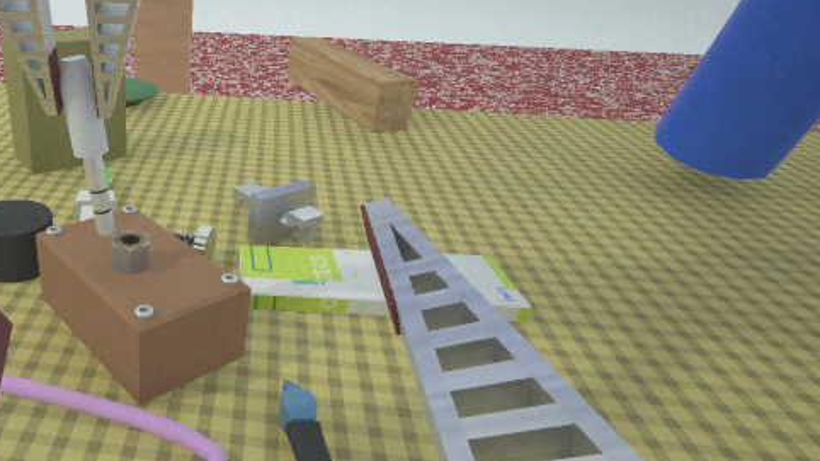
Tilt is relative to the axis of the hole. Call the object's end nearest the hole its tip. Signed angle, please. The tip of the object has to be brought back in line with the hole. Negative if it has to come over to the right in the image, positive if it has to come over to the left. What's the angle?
8°
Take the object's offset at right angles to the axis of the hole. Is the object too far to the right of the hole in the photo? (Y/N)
N
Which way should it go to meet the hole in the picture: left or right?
Right
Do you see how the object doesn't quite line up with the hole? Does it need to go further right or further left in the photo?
It needs to go further right.
